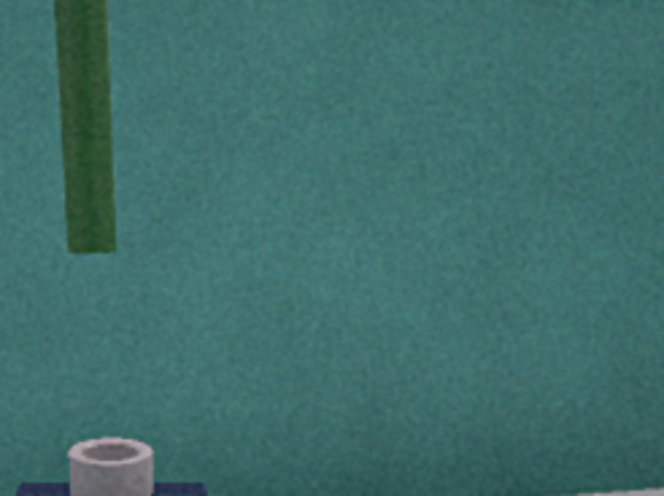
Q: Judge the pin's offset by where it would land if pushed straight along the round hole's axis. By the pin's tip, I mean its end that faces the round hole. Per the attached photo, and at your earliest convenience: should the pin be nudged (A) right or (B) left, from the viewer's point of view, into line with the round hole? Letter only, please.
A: A

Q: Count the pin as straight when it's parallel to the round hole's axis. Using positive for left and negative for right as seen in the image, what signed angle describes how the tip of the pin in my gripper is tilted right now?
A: -2°

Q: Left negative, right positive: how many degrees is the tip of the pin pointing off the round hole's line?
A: 2°

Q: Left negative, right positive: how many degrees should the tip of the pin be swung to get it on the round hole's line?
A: -2°
